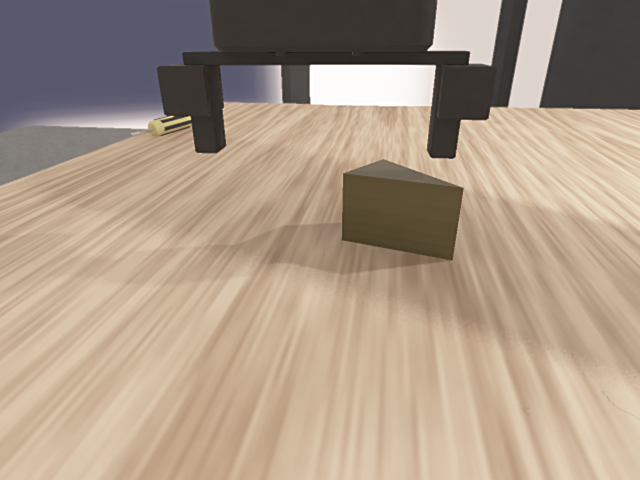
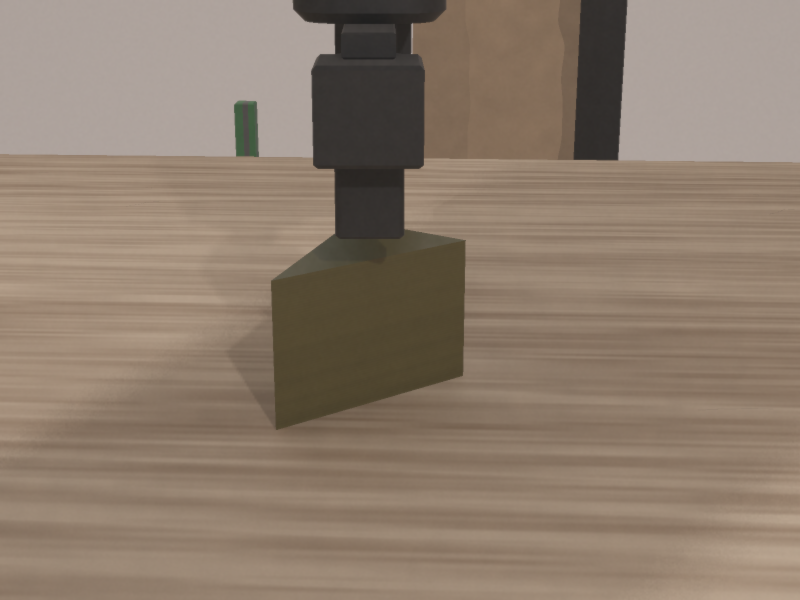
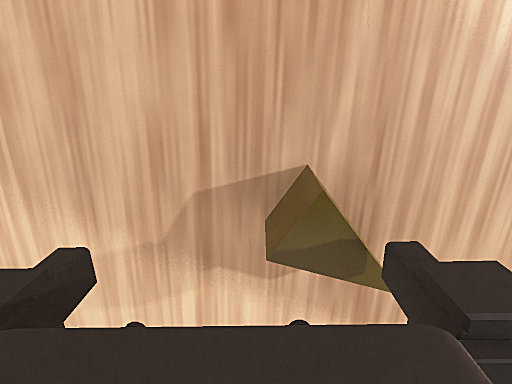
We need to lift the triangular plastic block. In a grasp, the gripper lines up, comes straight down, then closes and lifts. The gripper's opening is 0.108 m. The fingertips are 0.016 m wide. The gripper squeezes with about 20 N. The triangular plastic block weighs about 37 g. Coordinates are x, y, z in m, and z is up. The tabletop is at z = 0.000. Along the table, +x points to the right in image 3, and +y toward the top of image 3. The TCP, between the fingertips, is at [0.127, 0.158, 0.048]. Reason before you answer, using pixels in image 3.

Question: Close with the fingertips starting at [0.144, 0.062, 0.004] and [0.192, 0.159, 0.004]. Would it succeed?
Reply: Open fingertips: [273, 355] and [369, 213]
Their height above the table: 0.004 m
Way in: clear.
The fingers overlap it by 0.035 m from their tips.
Width at the pads: 0.018 m
Once gripped, the pads press on it about 20° from head-on.
Weight: about 37 g
Center of mass: [322, 229], 0.024 m horizontally from the middle of where it's gripped
The pads can hold that.
Answer: Yes
